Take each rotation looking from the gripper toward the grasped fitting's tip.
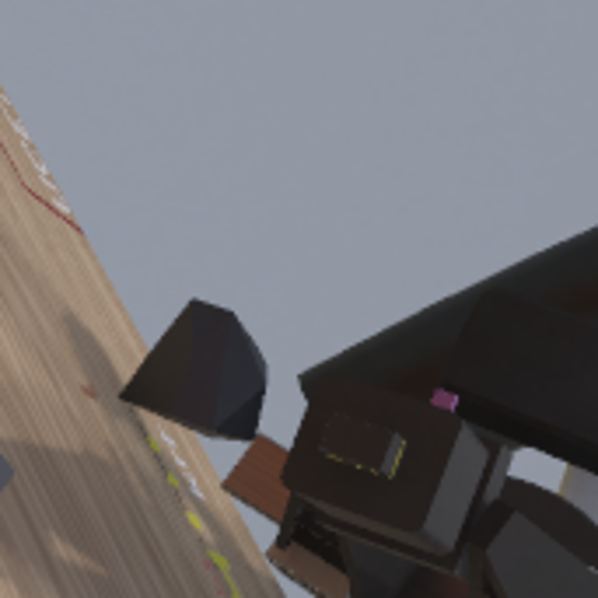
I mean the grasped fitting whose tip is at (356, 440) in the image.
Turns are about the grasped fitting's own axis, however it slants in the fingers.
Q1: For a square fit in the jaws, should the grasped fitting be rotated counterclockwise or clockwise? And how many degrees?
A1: Counterclockwise, 13 deg
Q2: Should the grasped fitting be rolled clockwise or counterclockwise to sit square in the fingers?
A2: Counterclockwise
